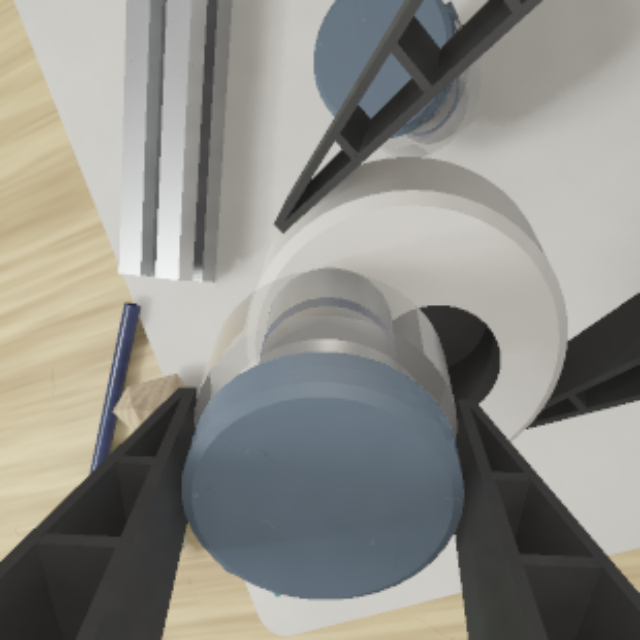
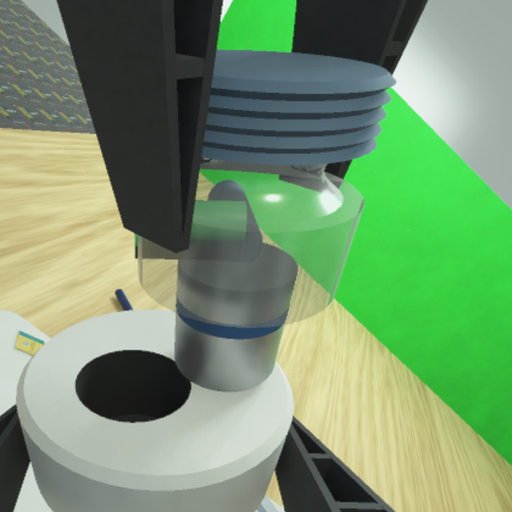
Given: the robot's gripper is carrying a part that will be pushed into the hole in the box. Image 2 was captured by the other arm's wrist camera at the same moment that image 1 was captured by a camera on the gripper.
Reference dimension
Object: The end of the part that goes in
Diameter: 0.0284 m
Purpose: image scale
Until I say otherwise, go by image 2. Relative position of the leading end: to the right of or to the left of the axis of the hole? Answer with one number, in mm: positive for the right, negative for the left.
24.3

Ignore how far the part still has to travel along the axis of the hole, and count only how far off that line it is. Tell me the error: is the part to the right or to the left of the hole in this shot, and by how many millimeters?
To the right, 24.3 millimeters

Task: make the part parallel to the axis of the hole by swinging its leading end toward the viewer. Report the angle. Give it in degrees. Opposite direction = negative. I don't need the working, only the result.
1

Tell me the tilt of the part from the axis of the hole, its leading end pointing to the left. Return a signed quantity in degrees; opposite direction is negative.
-2

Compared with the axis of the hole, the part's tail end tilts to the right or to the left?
left

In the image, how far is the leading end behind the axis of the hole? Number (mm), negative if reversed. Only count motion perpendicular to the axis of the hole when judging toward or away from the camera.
11.7

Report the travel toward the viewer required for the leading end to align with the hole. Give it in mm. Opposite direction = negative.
11.7
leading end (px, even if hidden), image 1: (330, 324)
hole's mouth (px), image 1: (434, 366)
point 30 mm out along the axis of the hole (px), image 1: (443, 437)
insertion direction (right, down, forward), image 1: [0.05, -0.60, 0.80]
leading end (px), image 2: (223, 361)
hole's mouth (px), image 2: (133, 382)
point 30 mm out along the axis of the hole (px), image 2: (133, 275)
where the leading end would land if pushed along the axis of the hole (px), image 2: (222, 365)
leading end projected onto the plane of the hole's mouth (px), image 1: (330, 322)
